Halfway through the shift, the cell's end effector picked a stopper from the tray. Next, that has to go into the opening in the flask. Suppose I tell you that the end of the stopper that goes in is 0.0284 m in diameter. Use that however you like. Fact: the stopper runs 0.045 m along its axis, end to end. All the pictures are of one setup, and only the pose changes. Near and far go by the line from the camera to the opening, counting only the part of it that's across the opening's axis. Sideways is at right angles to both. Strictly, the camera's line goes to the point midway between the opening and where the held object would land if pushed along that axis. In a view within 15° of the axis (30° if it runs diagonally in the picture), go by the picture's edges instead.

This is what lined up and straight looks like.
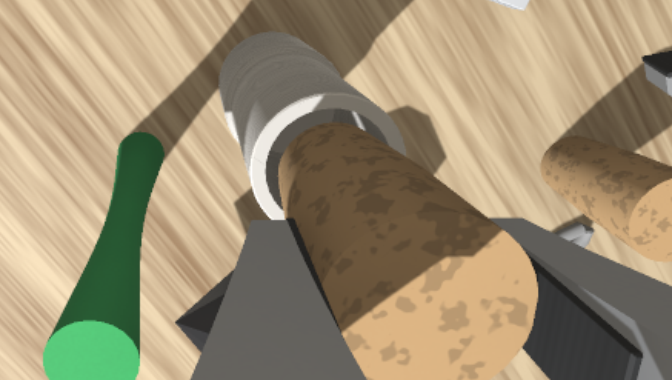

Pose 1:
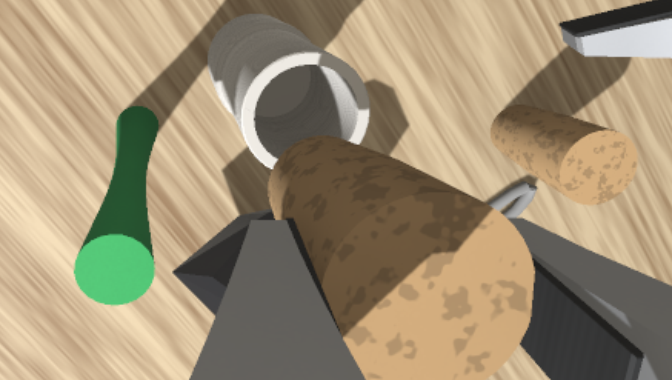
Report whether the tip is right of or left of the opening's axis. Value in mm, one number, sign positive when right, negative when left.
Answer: -3.8
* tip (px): (320, 187)

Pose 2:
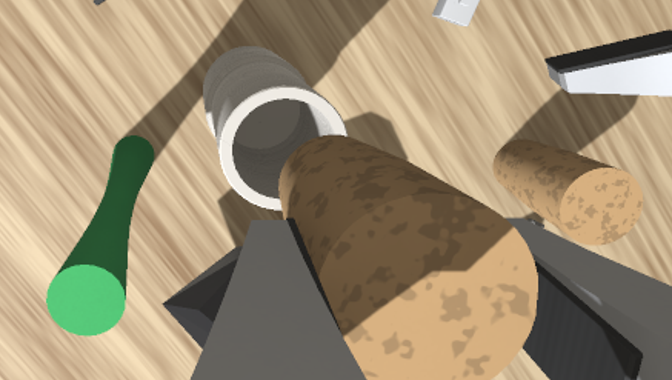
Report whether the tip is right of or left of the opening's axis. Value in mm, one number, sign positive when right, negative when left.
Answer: 5.7
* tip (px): (331, 186)

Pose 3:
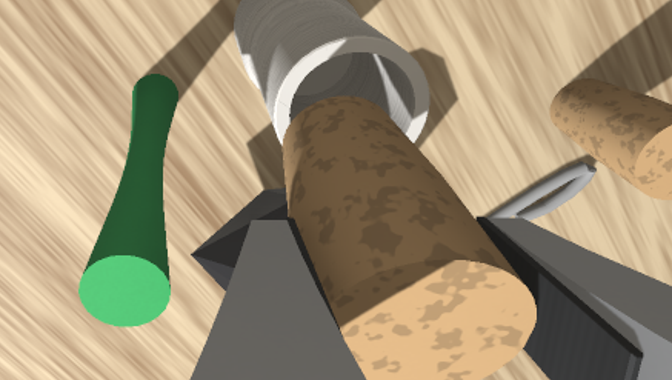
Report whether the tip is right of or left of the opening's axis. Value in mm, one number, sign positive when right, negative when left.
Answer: -6.5
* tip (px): (337, 143)

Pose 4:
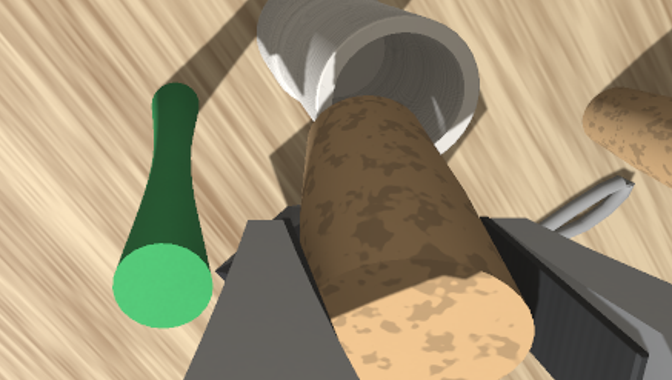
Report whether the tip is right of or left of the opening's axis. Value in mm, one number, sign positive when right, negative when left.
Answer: -7.9
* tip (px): (363, 143)

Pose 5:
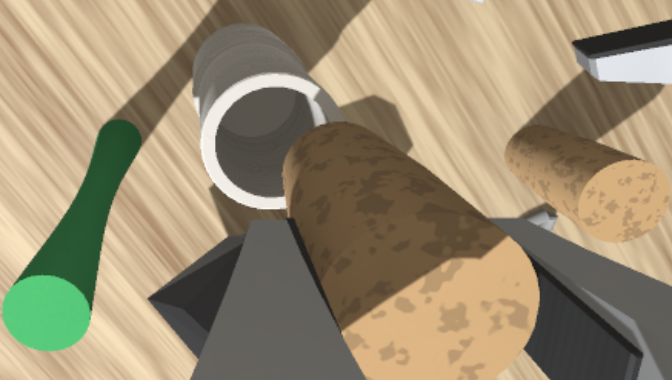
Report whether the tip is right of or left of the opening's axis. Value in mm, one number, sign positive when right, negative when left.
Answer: 9.3
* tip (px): (336, 172)

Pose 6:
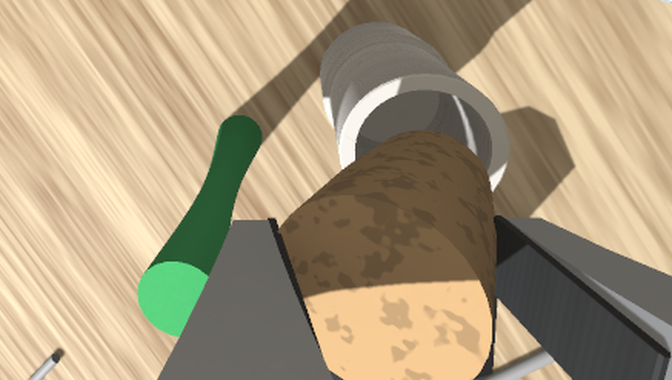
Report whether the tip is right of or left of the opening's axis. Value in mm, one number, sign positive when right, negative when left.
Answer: -2.6
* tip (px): (426, 184)

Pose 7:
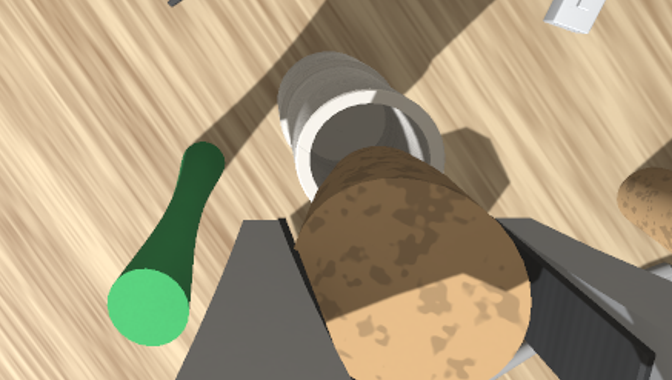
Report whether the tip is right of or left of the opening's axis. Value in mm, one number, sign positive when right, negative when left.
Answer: 0.0
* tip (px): (380, 199)
